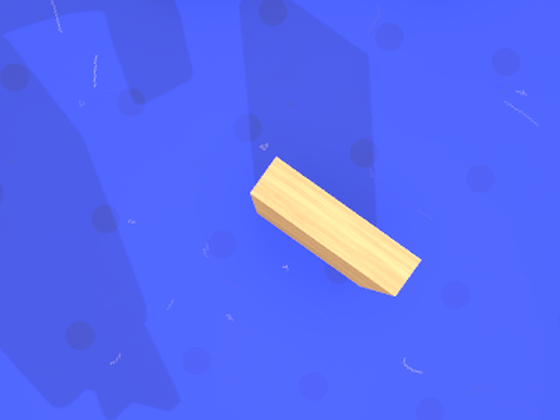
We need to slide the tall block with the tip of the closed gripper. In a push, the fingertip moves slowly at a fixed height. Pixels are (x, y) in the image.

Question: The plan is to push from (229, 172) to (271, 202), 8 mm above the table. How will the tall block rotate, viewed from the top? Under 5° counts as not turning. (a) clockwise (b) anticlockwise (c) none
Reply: c
